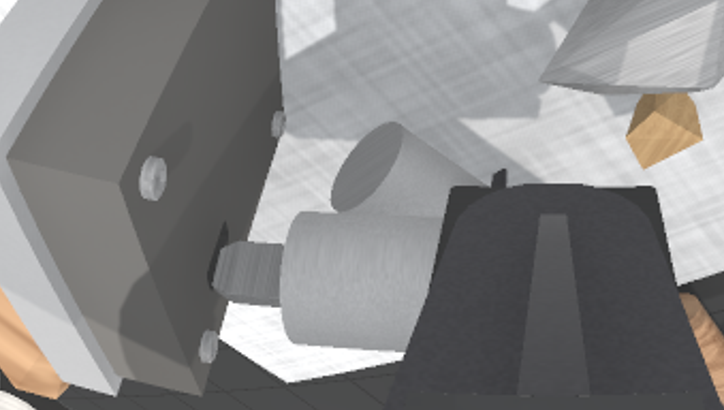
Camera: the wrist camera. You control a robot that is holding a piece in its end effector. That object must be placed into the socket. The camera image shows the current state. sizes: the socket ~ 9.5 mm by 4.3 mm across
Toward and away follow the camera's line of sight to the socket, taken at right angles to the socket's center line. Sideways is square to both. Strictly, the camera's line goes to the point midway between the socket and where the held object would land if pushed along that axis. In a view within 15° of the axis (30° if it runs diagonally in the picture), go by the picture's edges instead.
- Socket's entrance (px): (218, 255)
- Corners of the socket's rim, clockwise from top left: (225, 220), (229, 237), (211, 291), (206, 275)
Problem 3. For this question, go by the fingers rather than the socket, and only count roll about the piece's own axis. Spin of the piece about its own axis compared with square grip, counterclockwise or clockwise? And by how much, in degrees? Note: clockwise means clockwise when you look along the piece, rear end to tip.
Counterclockwise, 27.1 degrees
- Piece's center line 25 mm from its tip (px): (396, 283)
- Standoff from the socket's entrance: 0.0009 m
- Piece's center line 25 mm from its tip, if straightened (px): (397, 299)
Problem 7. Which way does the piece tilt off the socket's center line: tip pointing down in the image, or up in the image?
Down
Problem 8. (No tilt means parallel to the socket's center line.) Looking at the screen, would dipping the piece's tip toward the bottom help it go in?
No
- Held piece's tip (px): (219, 270)
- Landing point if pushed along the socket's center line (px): (212, 268)
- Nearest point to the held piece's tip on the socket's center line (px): (224, 256)
